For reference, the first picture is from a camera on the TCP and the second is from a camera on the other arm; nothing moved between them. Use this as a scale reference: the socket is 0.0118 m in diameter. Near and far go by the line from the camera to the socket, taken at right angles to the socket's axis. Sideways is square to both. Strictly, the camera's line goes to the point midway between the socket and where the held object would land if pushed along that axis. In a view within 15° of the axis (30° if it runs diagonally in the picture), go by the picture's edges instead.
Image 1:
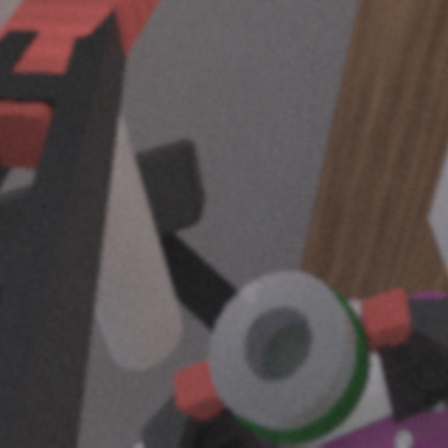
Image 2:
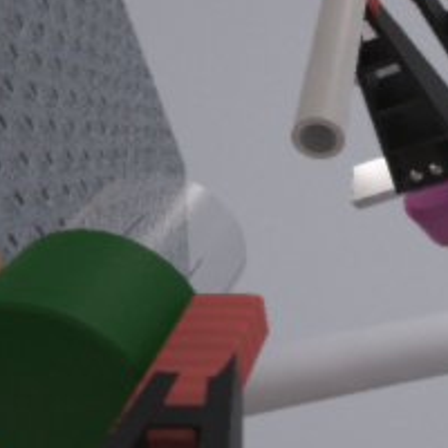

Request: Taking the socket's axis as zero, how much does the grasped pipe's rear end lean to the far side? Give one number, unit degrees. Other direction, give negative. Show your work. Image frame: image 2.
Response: Tip at (318, 138)
50 mm back along its center line: (342, 10)
If it were straight, that would be at (373, 54)
The difference has a component of 19.1 px to the near side
At about 3.71 px/mm, that's 19.1 / 3.71 = 5.1 mm
Its rear end leans asin(5.1 / 50) = 6° that way, so its tip points to the far side
=> -6
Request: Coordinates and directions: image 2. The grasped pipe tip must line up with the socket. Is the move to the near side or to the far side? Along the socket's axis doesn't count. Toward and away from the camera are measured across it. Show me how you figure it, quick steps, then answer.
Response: Image 2: tip at (318, 138), socket at (169, 241)
Image 1: tip at (146, 334), socket at (278, 343)
Let g be the gap along the axis, d the offset away from image 2's camera, and s the offset to the right in image 2
s ≈ 10.0 mm
In image 2 it looks 32.0 mm out along the axis: 0.66 g - 0.75 d + 0.04 s = 32.0
In image 1 it looks 17.3 mm out along the axis: 0.22 g - 0.97 d - 0.05 s = 17.3
Solving: g = 36.4 mm, d = -10.1 mm
=> Far side
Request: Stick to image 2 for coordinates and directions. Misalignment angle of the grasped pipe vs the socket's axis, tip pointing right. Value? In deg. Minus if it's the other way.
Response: 14
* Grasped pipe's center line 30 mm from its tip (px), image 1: (113, 238)
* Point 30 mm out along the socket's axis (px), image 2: (237, 158)
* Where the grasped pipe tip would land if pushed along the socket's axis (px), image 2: (254, 235)
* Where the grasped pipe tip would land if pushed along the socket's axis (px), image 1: (198, 363)
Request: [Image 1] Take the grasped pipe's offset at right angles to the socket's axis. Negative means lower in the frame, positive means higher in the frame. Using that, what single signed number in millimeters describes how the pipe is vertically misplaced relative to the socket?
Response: -3.4 mm
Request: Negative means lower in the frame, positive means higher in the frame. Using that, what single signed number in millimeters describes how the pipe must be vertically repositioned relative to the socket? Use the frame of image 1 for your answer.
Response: +3.4 mm
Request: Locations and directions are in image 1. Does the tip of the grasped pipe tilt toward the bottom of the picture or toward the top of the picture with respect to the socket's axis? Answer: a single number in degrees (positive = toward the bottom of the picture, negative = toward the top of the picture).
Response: 15
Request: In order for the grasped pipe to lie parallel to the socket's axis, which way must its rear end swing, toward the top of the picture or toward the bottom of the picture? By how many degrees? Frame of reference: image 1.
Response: Down, 15°
